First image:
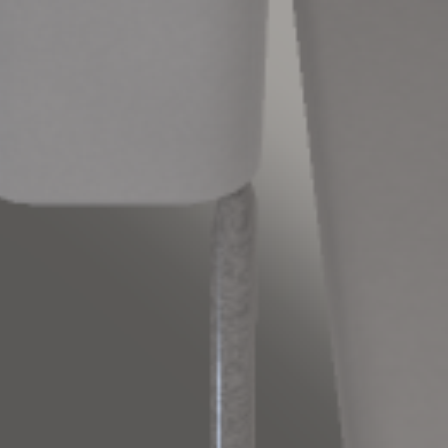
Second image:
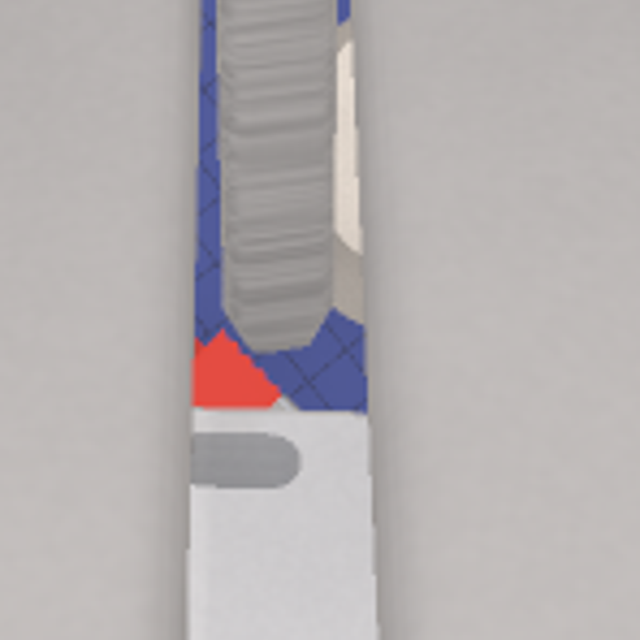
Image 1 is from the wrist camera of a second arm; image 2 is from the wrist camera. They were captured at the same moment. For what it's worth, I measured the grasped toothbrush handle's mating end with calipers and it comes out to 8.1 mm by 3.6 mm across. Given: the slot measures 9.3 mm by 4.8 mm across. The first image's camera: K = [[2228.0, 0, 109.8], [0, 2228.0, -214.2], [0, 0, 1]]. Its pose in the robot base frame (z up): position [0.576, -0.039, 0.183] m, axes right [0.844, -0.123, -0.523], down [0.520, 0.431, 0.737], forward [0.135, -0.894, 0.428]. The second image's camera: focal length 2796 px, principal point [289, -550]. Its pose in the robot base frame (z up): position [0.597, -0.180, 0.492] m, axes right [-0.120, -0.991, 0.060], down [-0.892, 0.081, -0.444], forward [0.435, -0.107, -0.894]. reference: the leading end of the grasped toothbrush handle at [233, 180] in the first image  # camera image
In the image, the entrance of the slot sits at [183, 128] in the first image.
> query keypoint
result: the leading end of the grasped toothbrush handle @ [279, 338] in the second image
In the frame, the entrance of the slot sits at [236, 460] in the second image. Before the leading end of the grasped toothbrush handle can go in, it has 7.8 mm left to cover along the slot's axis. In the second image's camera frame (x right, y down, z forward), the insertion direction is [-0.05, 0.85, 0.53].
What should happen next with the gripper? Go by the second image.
Swing the grasped toothbrush handle's back end 3° right, pivoting on its leading end. Twist it 9° clockwise, as seen from its back end. Move the grasped toothbrush handle 2.5 mm left and 4.6 mm closer to the camera. Then push it straight in.

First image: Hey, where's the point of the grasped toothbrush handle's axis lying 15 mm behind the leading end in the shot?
[233, 320]

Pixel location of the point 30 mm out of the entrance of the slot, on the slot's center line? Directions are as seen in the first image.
[178, 396]

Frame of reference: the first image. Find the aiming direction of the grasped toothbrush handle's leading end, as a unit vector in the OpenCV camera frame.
[-0.02, -0.90, -0.44]

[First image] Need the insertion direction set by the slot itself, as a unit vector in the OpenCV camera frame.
[0.00, -0.87, -0.49]

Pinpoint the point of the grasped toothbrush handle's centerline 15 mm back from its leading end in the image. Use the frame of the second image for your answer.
[278, 188]

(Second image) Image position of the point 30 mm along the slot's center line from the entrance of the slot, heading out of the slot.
[256, 165]

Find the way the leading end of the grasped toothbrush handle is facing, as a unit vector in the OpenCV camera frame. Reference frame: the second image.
[0.01, 0.86, 0.51]

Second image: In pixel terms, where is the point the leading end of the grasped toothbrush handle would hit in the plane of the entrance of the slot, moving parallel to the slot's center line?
[274, 410]

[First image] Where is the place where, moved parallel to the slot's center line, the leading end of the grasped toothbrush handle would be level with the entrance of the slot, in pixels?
[236, 107]

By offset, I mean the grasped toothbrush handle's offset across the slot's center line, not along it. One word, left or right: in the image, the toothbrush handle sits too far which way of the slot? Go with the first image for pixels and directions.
right

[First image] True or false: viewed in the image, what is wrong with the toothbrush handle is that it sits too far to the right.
True
